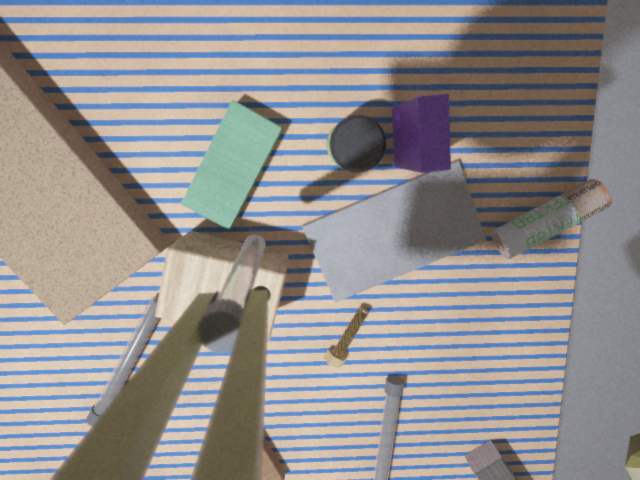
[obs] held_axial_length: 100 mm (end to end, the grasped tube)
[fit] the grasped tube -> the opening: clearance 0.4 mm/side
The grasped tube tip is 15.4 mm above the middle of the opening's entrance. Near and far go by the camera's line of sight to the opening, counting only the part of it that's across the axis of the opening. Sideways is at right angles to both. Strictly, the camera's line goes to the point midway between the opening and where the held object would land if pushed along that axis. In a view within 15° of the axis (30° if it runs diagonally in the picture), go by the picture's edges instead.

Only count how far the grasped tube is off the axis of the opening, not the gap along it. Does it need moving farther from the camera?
Yes.
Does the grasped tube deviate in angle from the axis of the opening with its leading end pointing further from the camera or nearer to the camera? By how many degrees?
nearer, 2 degrees
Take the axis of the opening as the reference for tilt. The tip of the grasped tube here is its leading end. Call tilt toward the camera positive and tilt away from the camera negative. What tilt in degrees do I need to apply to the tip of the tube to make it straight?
-2°
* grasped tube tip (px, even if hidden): (255, 243)
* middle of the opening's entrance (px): (260, 295)
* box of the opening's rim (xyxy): [250, 285, 270, 304]
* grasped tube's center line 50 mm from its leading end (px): (242, 275)
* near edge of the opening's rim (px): (264, 286)
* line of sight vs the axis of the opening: 20 degrees
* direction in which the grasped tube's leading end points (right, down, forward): [-0.05, -0.24, 0.97]
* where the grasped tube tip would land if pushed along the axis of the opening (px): (258, 237)
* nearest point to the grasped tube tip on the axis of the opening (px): (258, 305)
